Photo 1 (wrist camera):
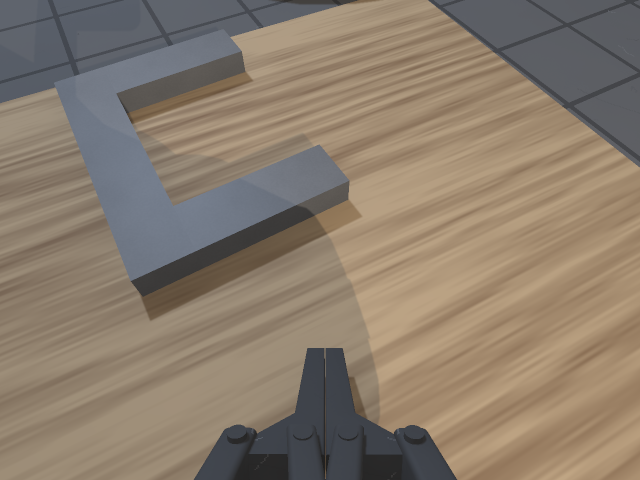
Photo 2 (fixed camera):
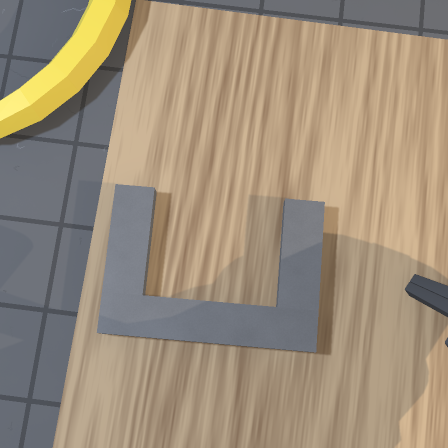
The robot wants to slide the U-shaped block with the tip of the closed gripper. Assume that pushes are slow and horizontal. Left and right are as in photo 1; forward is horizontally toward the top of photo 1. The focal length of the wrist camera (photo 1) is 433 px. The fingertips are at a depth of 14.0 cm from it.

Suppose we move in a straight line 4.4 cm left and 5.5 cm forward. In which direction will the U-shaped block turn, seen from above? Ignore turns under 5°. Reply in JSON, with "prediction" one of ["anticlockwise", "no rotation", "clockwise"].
{"prediction": "no rotation"}

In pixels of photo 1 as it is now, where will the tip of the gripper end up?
(213, 223)
